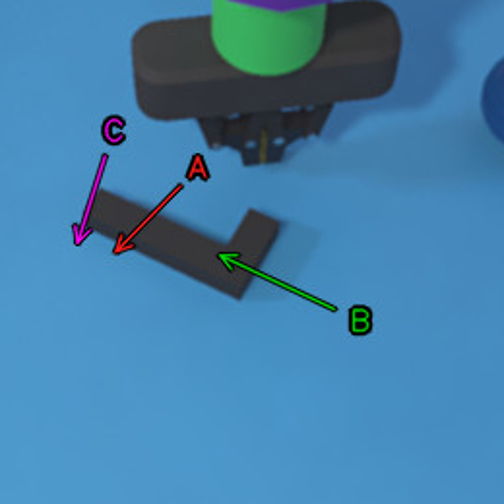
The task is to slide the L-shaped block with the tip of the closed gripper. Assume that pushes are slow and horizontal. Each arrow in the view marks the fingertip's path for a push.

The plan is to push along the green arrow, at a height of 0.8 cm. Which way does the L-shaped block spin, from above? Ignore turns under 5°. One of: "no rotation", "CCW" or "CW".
no rotation
